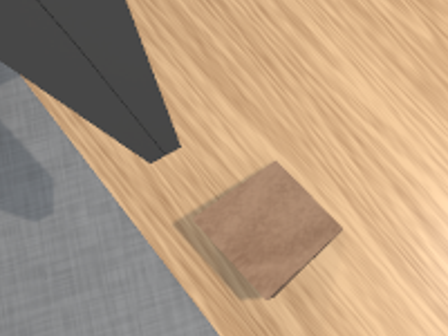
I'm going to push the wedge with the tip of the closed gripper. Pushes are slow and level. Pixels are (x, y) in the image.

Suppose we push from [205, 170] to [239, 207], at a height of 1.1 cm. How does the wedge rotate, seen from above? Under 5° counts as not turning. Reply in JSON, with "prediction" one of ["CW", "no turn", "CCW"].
{"prediction": "no turn"}
